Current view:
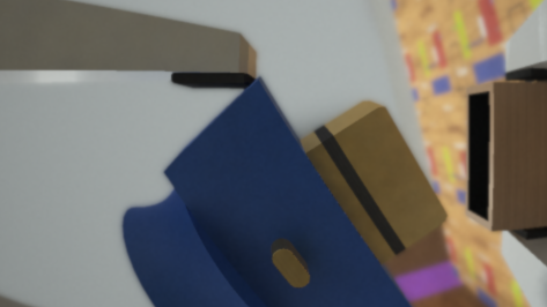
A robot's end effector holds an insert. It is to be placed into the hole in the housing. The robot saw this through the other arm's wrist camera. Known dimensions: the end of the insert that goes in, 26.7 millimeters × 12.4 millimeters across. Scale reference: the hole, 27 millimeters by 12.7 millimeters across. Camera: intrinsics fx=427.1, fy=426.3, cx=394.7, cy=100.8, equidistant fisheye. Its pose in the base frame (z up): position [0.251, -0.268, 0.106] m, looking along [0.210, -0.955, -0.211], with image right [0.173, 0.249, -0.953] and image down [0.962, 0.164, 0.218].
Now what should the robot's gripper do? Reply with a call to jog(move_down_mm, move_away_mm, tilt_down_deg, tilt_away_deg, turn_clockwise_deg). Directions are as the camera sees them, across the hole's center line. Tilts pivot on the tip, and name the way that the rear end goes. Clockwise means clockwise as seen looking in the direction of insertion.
jog(-0.1, 4.3, -32, -1, -10)
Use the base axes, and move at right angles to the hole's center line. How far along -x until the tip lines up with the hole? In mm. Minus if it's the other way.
-1.2
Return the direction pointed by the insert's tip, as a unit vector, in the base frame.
[-0.32, -0.07, -0.95]
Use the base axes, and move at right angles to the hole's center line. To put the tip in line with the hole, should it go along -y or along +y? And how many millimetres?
4.2 mm -y
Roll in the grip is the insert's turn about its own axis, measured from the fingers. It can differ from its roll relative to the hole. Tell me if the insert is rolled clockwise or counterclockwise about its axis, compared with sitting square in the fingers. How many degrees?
9 degrees clockwise
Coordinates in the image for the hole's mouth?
[478, 154]
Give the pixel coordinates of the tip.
[408, 157]
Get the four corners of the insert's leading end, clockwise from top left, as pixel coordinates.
[369, 100], [385, 106], [448, 215], [426, 197]
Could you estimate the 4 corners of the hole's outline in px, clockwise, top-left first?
[468, 94], [489, 90], [488, 221], [467, 209]
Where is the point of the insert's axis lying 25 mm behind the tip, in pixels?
[302, 225]
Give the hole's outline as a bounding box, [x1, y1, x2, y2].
[467, 90, 489, 221]
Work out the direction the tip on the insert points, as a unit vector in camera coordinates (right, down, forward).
[0.83, -0.52, 0.20]
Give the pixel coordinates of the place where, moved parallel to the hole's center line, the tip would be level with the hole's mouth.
[486, 155]
